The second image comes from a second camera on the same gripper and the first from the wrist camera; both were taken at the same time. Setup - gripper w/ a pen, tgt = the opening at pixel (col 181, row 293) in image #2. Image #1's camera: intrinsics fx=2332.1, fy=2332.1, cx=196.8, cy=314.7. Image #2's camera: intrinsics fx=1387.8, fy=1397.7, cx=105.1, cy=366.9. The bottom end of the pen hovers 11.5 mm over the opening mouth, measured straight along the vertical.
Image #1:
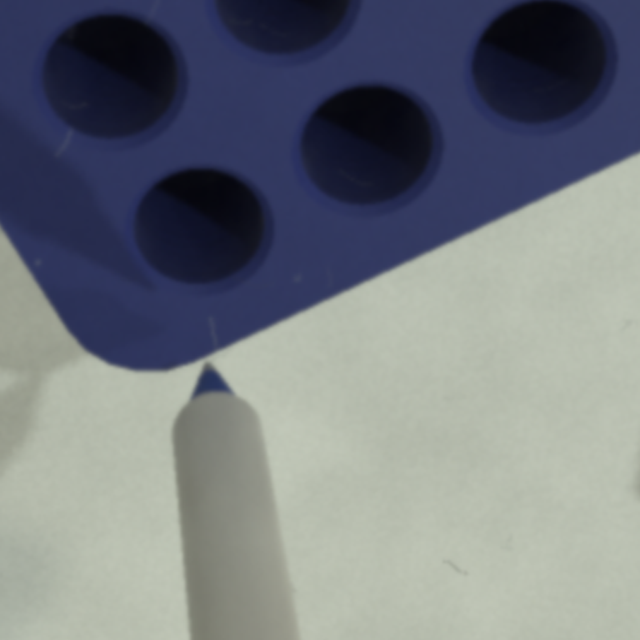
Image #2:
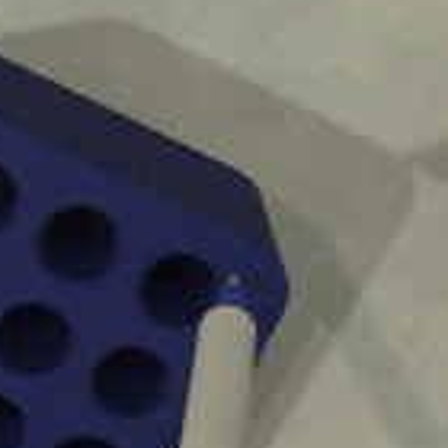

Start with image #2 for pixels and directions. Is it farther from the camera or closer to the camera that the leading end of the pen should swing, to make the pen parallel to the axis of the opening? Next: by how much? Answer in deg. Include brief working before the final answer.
Leading end at (234, 278)
50 mm back along its center line: (216, 417)
If it were straight, that would be at (259, 389)
The difference has a component of 22.1 px farther from the camera
At about 5.57 px/mm, that's 22.1 / 5.57 = 4.0 mm
Its tail end leans asin(4.0 / 50) = 5° that way, so its leading end points closer to the camera
Answer: 5° farther
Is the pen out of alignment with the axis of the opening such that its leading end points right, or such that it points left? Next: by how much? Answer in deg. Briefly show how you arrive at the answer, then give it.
Leading end at (234, 278)
50 mm back along its center line: (216, 417)
If it were straight, that would be at (259, 389)
The difference has a component of 46.9 px left
At about 6.2 px/mm, that's 46.9 / 6.2 = 7.6 mm
Its tail end leans asin(7.6 / 50) = 9° that way, so its leading end points right
Answer: 9° right
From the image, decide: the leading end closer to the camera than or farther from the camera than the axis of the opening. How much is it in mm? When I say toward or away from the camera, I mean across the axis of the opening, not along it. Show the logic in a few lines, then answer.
Image #2: leading end at (234, 278), opening at (181, 293)
Image #1: leading end at (208, 365), opening at (199, 231)
Let g be the gap along the axis, d the offset away from image #2's camera, and s the offset to the right in image #2
s ≈ 10.8 mm
In image #2 it looks -1.6 mm out along the axis: 0.37 g + 0.93 d - 0.05 s = -1.6
In image #1 it looks 16.2 mm out along the axis: 0.47 g - 0.46 d + 0.75 s = 16.2
Solving: g = 11.6 mm, d = -5.8 mm
Answer: 5.8 mm closer
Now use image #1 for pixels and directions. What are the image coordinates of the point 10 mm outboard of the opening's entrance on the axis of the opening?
(203, 270)
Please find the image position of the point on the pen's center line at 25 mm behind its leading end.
(219, 448)
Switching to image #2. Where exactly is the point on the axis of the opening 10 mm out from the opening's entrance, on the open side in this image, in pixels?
(183, 312)
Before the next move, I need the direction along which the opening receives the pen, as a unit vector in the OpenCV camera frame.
[0.00, -0.42, 0.91]
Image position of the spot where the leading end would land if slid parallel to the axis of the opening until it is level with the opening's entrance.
(229, 257)
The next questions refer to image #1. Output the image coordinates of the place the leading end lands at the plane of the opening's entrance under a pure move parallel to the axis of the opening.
(202, 317)
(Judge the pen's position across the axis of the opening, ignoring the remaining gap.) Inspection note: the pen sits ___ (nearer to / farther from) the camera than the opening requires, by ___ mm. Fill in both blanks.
Farther from, 12.2 mm
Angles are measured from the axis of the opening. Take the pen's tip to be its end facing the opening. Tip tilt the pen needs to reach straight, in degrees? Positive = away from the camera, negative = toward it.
-10°
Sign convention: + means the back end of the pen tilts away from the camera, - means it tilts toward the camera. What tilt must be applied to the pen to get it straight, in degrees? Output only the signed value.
+10
